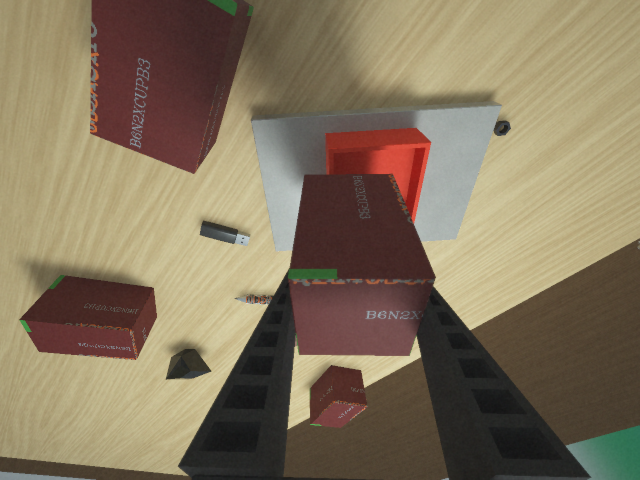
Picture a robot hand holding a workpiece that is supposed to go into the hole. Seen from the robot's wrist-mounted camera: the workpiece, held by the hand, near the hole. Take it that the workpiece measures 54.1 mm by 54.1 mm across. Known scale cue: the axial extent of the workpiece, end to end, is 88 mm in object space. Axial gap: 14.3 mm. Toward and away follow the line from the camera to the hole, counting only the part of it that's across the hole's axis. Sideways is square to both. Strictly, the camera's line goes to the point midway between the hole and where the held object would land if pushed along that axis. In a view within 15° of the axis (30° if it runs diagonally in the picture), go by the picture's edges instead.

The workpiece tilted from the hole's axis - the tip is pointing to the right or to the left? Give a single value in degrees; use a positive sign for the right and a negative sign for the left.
4.0
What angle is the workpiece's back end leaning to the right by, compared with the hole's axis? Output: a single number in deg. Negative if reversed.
-4.0
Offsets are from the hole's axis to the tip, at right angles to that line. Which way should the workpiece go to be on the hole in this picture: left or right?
right
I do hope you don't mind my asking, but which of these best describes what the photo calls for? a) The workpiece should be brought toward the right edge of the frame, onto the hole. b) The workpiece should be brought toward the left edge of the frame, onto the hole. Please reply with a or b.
a
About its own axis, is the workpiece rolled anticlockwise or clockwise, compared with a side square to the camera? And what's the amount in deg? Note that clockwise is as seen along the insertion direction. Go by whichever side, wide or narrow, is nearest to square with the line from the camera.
6.5 degrees clockwise
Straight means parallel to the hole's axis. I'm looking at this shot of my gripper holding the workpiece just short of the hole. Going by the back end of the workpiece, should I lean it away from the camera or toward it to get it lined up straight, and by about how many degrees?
Away from the camera, 2.1°
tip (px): [346, 211]
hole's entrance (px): [375, 191]
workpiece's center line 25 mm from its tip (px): [348, 233]
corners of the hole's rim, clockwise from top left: [333, 153], [425, 147], [410, 222], [334, 227]
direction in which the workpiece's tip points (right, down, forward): [0.03, -0.62, 0.78]
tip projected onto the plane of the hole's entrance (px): [344, 200]
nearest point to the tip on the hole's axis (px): [380, 202]
